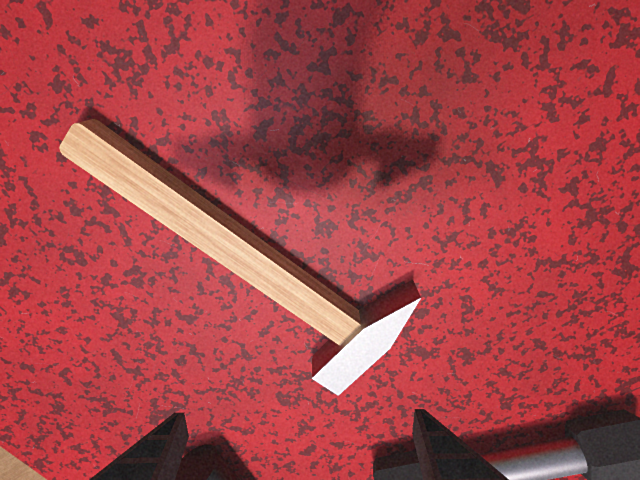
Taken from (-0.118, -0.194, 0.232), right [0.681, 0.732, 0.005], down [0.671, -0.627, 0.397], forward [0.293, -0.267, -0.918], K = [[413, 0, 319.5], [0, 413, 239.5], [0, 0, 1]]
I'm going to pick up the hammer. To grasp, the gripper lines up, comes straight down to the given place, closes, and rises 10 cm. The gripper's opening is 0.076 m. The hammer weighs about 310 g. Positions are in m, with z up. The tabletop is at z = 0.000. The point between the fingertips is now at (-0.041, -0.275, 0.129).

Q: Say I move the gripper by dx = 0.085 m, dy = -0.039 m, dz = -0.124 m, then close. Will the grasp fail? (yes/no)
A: yes
